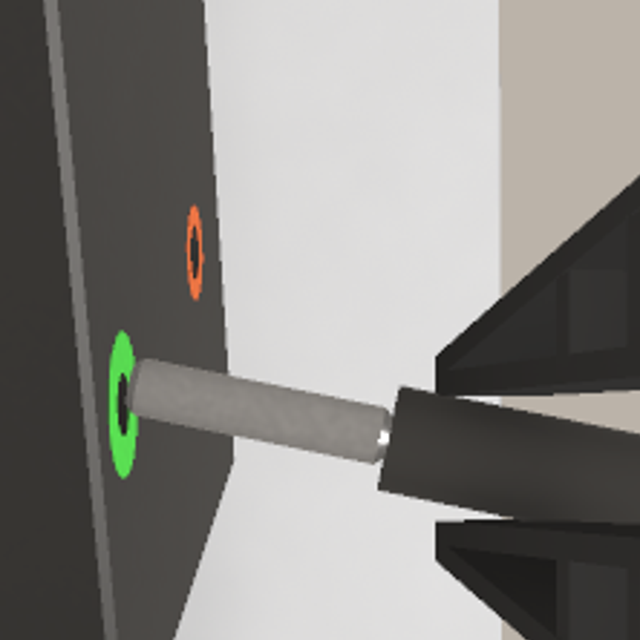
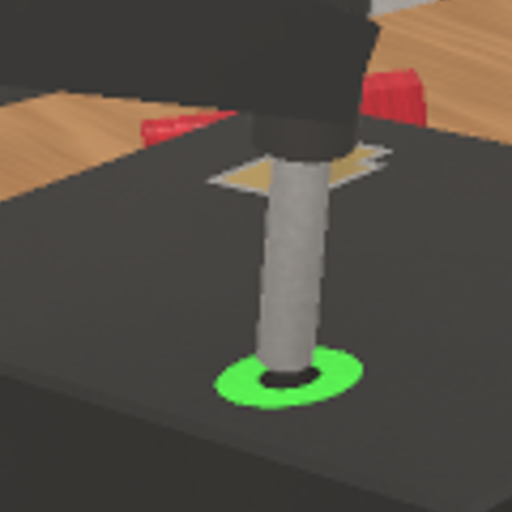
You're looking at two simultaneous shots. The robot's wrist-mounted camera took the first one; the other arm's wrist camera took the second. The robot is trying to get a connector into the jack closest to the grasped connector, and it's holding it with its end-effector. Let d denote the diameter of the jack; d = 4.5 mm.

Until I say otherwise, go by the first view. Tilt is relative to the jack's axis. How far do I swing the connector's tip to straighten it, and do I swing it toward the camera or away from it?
5.4°, away from the camera
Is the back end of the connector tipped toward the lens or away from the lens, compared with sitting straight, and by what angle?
Away from the lens, 5.4°
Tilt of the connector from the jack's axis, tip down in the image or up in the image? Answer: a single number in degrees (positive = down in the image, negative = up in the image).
-12.4
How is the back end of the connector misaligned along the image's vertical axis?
Tilted down
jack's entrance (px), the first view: [122, 404]
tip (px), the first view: [130, 384]
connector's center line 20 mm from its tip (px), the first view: [417, 443]
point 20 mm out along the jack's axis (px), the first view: [416, 401]
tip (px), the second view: [284, 363]
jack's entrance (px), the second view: [289, 377]
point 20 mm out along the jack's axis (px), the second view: [259, 106]
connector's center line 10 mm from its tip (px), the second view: [294, 240]
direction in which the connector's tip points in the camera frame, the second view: [-0.15, 0.89, 0.43]
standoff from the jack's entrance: 0.5 mm
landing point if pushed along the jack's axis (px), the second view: [285, 369]
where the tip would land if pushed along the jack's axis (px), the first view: [123, 384]
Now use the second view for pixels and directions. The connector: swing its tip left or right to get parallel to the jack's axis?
right
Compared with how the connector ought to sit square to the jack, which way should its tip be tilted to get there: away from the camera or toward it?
Toward it
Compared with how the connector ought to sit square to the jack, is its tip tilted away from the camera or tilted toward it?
Away from the camera
